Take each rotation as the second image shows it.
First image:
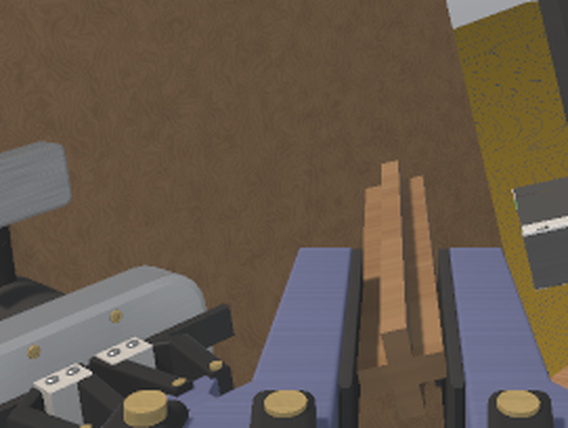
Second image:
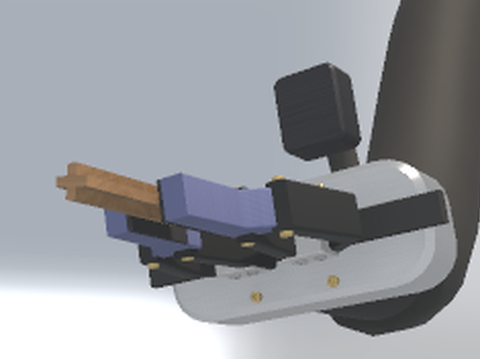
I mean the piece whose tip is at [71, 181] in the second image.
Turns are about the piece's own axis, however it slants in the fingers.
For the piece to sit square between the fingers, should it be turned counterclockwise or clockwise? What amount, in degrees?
13 deg counterclockwise
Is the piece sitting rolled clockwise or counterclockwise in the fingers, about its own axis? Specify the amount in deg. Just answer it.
13 deg clockwise
